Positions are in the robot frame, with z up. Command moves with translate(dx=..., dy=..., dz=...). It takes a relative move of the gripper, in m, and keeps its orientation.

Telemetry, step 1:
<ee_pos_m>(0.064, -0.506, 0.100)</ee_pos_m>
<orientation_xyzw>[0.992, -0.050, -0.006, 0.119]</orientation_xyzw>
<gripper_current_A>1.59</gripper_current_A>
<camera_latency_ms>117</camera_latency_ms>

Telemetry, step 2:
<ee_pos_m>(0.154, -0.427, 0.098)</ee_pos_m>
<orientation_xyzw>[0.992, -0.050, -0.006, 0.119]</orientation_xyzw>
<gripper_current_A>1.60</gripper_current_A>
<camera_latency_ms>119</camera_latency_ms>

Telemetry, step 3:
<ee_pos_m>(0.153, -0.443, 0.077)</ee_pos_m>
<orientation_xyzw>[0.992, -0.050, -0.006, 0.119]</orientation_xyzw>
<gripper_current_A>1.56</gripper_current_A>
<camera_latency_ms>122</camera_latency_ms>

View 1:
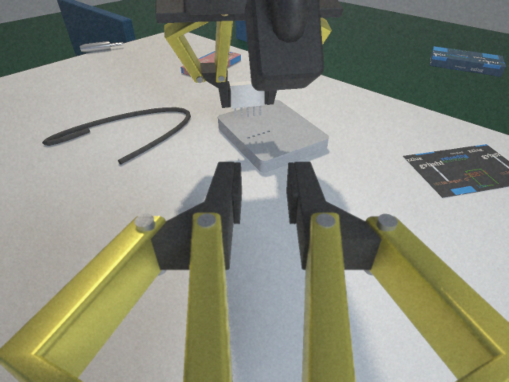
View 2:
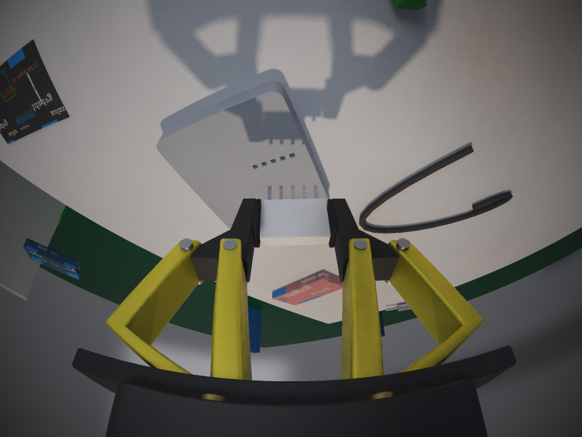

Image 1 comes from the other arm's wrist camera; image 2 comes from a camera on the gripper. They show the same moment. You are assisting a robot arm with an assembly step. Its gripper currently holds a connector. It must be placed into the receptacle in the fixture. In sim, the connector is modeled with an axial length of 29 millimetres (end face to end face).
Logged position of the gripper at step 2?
(0.154, -0.427, 0.098)

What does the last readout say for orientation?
[0.992, -0.050, -0.006, 0.119]

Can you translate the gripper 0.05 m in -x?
translate(dx=-0.050, dy=0.000, dz=0.000)
